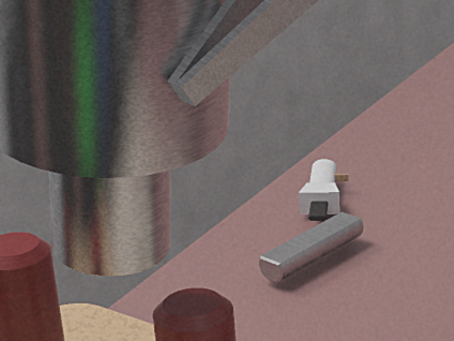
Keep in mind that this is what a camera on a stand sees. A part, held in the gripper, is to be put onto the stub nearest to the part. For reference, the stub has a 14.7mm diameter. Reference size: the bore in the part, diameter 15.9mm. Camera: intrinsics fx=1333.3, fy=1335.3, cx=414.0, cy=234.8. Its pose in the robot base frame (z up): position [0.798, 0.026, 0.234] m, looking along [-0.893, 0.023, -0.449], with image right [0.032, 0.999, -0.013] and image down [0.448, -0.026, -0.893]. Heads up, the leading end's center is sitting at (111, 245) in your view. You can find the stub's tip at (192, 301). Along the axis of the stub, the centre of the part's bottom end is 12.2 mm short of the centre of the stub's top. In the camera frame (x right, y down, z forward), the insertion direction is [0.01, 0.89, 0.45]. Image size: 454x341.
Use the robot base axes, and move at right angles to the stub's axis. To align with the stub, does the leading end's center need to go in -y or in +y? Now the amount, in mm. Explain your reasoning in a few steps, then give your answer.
Move right ≈ 13.0 mm, along [-0.19, 0.98, 0.00]
Move away from the camera ≈ -1.8 mm, along [-0.98, -0.19, 0.00]
y: 13.0 × 0.98 + -1.8 × -0.19 = 13.1 mm
Answer: +y, 13.1 mm

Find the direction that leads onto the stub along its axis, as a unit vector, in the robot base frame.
[0.00, 0.00, -1.00]

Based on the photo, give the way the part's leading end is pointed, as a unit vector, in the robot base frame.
[-0.07, -0.11, -0.99]

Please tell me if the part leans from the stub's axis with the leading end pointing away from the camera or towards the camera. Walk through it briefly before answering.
Leading end at (111, 245)
30 mm back along its center line: (108, 92)
If it were straight, that would be at (91, 86)
The difference has a component of 5.8 px towards the camera
At about 2.04 px/mm, that's 5.8 / 2.04 = 2.8 mm
Its tail end leans asin(2.8 / 30) = 5° that way, so its leading end points away from the camera
Answer: away

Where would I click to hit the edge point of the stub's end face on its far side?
(189, 288)

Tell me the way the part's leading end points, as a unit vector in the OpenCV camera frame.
[-0.10, 0.85, 0.51]

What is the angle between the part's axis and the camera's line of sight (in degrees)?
58 deg

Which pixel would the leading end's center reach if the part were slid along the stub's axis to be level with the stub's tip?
(119, 305)
